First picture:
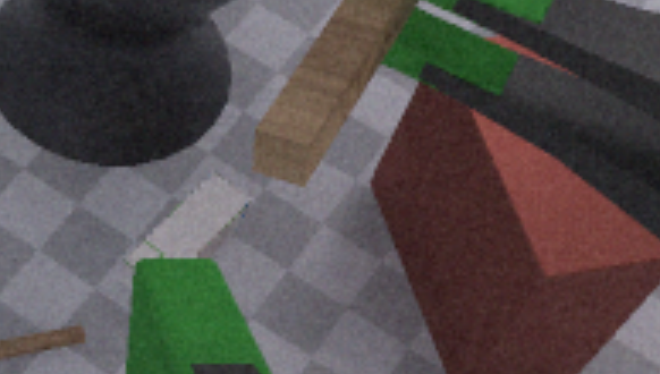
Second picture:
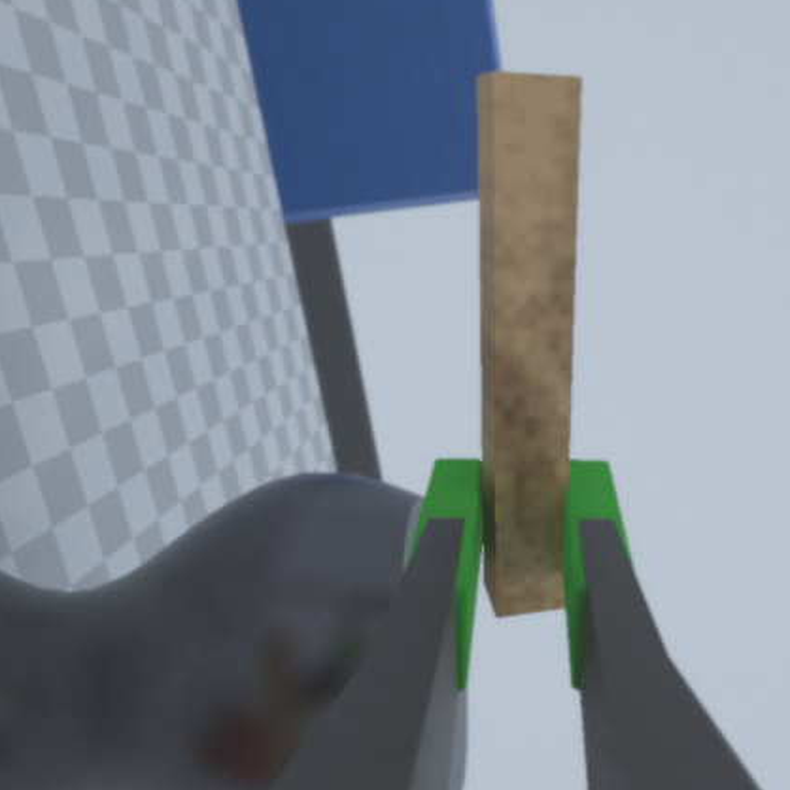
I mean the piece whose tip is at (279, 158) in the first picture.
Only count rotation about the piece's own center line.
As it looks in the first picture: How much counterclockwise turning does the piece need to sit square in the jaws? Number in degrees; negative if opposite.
-13
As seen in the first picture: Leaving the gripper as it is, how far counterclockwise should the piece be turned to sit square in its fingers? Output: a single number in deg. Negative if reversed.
-13
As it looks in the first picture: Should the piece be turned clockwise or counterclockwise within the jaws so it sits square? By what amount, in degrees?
clockwise, 13 degrees
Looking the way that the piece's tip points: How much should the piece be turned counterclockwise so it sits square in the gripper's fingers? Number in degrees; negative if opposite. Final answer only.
13
